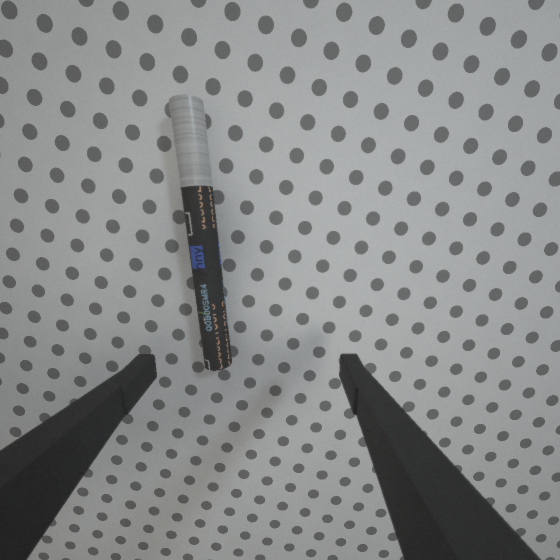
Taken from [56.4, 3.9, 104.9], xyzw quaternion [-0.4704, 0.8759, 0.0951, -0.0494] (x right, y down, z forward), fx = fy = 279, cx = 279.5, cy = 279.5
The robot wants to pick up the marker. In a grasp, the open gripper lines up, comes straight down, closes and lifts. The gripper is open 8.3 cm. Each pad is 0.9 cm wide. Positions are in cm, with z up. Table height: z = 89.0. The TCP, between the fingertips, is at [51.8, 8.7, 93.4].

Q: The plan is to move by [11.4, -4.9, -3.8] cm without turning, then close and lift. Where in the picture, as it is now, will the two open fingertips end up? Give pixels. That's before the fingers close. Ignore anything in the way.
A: [123, 102] and [290, 101]

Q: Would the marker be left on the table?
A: No.
